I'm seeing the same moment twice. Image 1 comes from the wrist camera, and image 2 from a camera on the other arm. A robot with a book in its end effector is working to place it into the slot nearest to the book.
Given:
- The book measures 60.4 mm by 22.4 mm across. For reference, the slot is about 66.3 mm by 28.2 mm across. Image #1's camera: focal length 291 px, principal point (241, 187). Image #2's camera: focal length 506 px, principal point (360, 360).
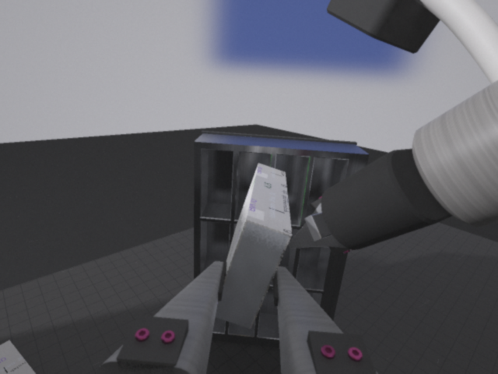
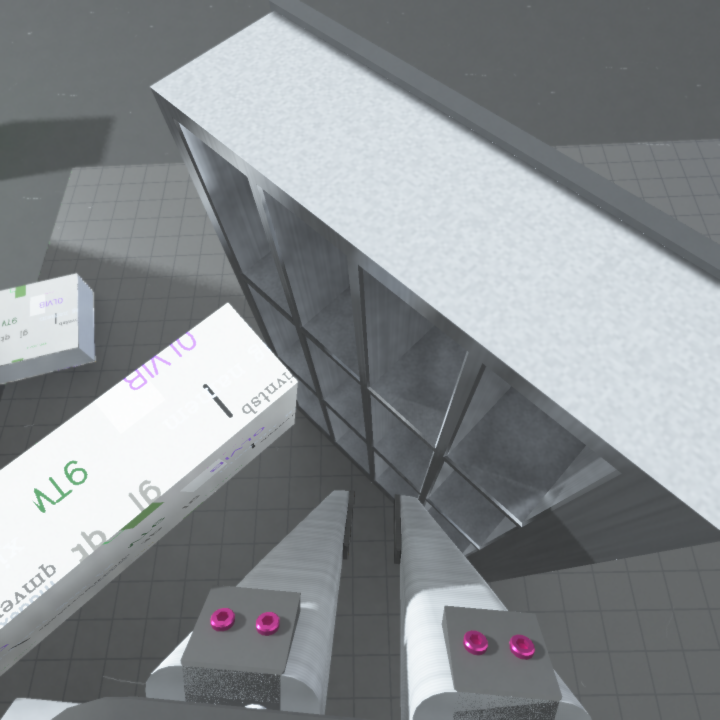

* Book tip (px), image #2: (268, 375)
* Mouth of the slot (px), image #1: (252, 188)
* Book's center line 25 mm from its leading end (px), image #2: (190, 438)
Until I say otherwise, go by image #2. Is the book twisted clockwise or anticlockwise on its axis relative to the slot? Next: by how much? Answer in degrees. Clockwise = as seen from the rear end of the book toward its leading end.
Clockwise, 14°
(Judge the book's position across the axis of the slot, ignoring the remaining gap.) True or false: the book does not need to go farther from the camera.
False
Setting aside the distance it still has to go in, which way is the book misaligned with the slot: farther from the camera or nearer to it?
Nearer
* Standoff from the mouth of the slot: 25 mm
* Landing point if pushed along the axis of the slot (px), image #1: (259, 190)
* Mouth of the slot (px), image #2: (317, 300)
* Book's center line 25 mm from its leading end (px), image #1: (257, 213)
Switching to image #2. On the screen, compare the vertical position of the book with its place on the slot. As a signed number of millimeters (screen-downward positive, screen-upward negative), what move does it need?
-7 mm
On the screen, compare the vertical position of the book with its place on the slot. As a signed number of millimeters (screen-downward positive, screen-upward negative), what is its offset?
+7 mm
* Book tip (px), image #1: (259, 200)
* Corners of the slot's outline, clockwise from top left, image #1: (238, 151), (271, 154), (264, 222), (234, 220)
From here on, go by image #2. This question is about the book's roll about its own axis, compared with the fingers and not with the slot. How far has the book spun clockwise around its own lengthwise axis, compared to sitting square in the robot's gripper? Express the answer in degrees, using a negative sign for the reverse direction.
14
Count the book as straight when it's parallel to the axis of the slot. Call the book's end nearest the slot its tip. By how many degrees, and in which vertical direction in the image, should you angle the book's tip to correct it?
2° up
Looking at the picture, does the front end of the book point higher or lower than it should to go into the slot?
lower
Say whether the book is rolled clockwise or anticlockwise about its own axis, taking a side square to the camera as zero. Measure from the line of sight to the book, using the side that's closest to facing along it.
Anticlockwise
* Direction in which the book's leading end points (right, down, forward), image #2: [0.73, -0.62, 0.28]
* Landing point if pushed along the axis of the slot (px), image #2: (335, 316)
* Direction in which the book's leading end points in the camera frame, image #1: [0.11, -0.33, 0.94]
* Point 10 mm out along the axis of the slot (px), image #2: (291, 323)
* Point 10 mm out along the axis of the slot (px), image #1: (251, 192)
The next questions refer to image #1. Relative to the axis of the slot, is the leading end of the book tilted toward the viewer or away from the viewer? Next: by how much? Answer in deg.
Away, 1°
